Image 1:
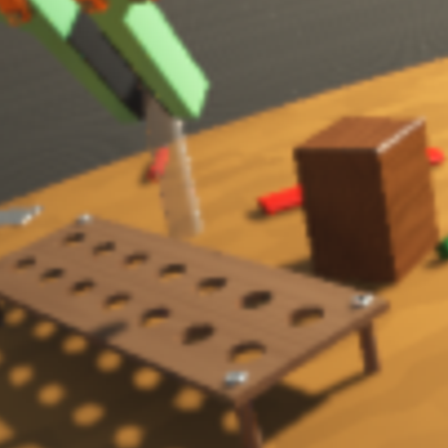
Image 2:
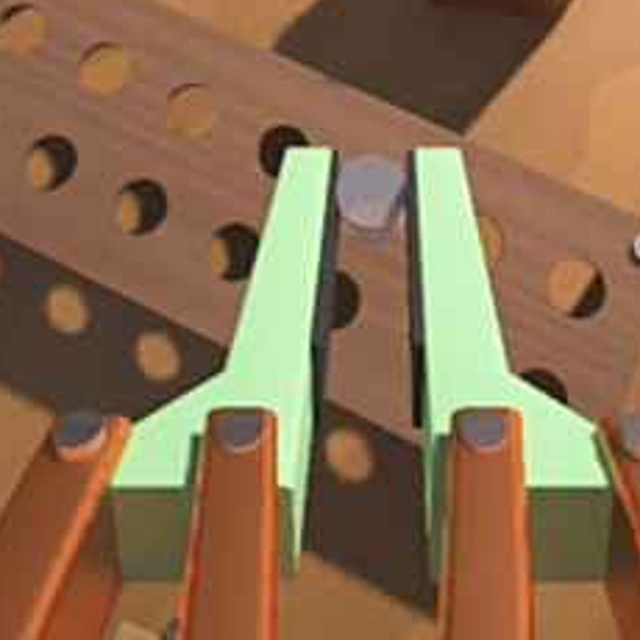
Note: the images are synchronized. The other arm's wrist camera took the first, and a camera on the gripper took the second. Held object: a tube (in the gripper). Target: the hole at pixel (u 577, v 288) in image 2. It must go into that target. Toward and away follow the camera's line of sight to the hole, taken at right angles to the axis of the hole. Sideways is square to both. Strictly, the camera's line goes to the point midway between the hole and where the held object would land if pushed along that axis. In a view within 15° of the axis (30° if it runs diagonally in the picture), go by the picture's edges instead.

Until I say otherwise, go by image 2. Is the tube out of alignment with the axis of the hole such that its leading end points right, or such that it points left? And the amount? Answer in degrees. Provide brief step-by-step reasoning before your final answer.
Leading end at [376, 218]
30 mm back along its center line: [373, 202]
If it were straight, that would be at [371, 201]
The difference has a component of 2.3 px right
At about 6.31 px/mm, that's 2.3 / 6.31 = 0.4 mm
Its tail end leans asin(0.4 / 30) = 1° that way, so its leading end points left
So: 1° left
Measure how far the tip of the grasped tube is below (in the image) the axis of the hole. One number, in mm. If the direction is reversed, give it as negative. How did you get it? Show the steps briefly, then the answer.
Leading end at [376, 218], hole at [577, 288]
Gap along the axis ≈ 20.1 mm
Pushed straight in, it lands at [378, 227]
Its miss has a component of 61.5 px up in the image
Scale that way ≈ 5.19 px/mm
Offset = 61.5 / 5.19 = 11.8 mm
So: -11.8
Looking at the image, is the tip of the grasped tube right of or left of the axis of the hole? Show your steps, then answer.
Leading end at [376, 218], hole at [577, 288]
Gap along the axis ≈ 20.1 mm
Pushed straight in, it lands at [378, 227]
Its miss has a component of 196.9 px left
Scale that way ≈ 4.89 px/mm
Offset = 196.9 / 4.89 = 40.3 mm
So: Left
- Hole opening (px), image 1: [304, 316]
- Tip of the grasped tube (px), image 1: [186, 233]
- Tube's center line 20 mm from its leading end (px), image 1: [172, 169]
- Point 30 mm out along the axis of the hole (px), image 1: [284, 215]
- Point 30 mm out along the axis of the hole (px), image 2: [607, 285]
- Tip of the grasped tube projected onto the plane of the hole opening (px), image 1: [200, 295]
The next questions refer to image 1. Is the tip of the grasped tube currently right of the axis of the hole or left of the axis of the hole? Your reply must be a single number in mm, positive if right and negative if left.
-28.1
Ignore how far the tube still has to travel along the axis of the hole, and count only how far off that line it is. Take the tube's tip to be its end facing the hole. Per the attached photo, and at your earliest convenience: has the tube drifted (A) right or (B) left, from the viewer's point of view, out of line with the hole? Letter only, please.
B
